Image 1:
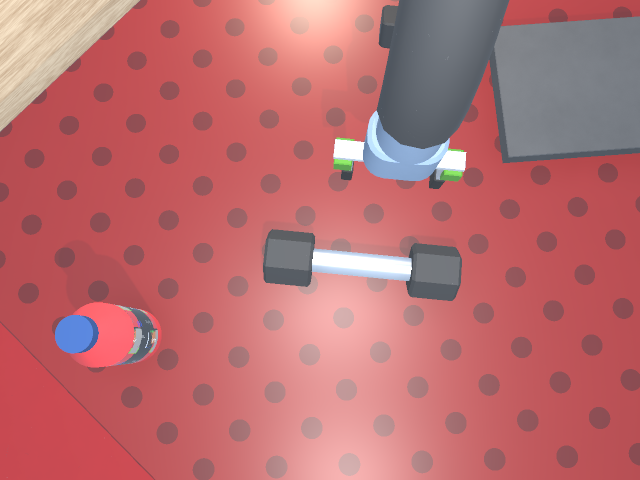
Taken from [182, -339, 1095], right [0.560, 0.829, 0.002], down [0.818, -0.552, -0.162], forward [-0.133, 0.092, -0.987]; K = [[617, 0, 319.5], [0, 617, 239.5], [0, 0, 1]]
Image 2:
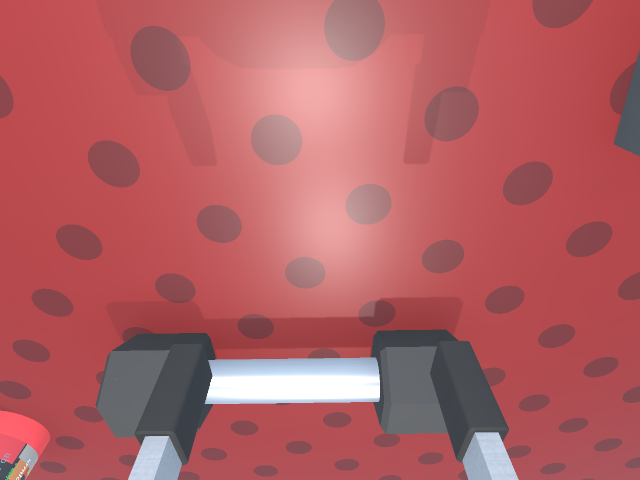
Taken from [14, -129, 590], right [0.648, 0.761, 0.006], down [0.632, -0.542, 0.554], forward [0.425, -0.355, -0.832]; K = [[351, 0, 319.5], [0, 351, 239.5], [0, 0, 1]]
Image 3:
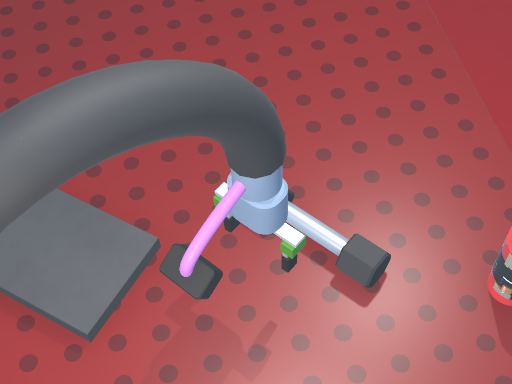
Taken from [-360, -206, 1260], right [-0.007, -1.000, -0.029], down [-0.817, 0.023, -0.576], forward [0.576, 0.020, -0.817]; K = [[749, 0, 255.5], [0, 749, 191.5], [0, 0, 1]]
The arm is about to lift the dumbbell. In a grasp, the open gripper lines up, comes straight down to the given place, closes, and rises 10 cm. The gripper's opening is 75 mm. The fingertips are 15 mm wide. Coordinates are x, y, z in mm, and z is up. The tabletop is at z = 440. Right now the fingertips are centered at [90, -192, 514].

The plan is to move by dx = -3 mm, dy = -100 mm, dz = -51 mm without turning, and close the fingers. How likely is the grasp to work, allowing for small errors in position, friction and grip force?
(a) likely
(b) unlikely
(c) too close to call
c

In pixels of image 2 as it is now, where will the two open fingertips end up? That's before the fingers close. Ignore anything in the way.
[109, 357] and [245, 355]
